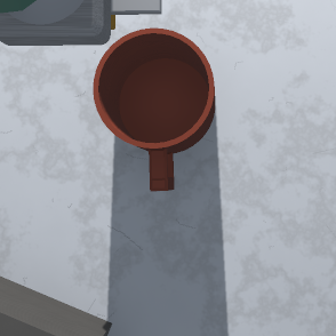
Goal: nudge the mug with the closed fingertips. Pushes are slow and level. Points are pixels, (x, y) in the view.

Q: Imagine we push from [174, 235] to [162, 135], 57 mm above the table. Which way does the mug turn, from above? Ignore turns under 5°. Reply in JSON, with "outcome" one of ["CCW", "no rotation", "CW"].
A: {"outcome": "no rotation"}
